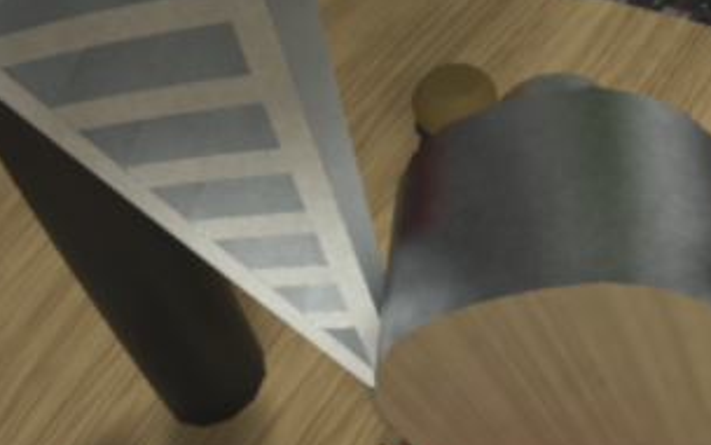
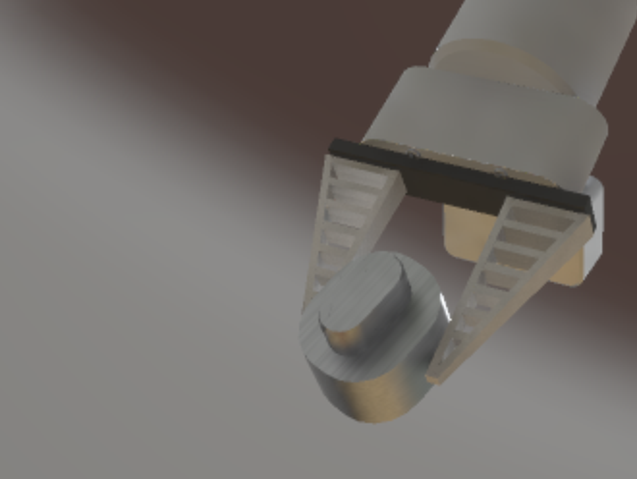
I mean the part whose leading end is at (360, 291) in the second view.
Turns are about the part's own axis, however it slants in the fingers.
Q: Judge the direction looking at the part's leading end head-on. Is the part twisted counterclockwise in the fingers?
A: no
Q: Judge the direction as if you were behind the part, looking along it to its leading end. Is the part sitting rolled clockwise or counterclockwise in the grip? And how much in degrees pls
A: 17° counterclockwise
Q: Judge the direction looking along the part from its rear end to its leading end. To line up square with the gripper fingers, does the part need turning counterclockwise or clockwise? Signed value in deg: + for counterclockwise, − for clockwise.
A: -17
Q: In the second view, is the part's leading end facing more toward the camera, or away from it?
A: toward
